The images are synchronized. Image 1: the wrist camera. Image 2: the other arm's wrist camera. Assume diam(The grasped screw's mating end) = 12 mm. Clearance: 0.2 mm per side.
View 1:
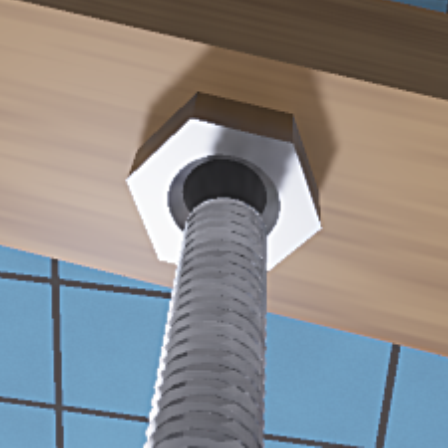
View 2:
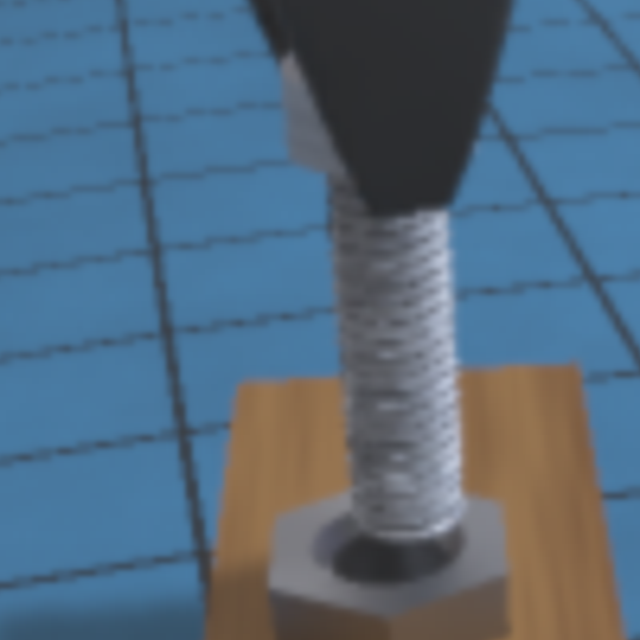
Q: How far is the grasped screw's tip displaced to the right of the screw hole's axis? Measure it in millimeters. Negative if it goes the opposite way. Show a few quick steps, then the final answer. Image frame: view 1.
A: Leading end at (225, 231), screw hole at (223, 203)
Gap along the axis ≈ 2.8 mm
Pushed straight in, it lands at (227, 218)
Its miss has a component of 6.0 px to the right
Scale that way ≈ 6.99 px/mm
Offset = 6.0 / 6.99 = 0.9 mm
Answer: 0.9
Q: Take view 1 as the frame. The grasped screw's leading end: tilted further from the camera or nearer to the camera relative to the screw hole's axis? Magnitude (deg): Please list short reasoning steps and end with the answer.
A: If it were straight, the grasped screw would be seen about 39° from end-on
It's seen about 38° from end-on
Its tail end leans 39 - 38 = 1° nearer to the camera, so its leading end points further from the camera
Answer: further, 1 degree
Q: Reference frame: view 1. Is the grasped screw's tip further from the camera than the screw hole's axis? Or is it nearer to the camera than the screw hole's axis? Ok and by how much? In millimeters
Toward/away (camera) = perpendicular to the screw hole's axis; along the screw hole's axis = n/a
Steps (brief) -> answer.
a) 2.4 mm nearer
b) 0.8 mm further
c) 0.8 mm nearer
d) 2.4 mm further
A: View 1: leading end at (225, 231), screw hole at (223, 203)
View 2: leading end at (407, 514), screw hole at (388, 543)
Let g be the gap along the axis, d the offset away from view 1's camera, and s the offset to the right in view 1
s ≈ 0.9 mm
In view 1 it looks 3.6 mm out along the axis: 0.6 g + 0.8 d - 0.01 s = 3.6
In view 2 it looks 2.9 mm out along the axis: 0.85 g + 0.03 d + 0.52 s = 2.9
Solving: g = 2.8 mm, d = 2.4 mm
Answer: d
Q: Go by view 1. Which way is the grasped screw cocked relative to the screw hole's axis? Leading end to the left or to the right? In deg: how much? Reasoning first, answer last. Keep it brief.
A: Leading end at (225, 231)
30 mm back along its center line: (207, 420)
If it were straight, that would be at (202, 419)
The difference has a component of 5.2 px to the right
At about 9.69 px/mm, that's 5.2 / 9.69 = 0.5 mm
Its tail end leans asin(0.5 / 30) = 1° that way, so its leading end points to the left
Answer: left, 1 degree
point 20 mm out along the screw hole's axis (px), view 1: (208, 308)
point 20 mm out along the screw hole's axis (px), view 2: (376, 375)
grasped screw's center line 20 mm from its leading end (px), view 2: (396, 342)
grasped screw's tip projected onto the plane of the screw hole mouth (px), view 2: (409, 537)
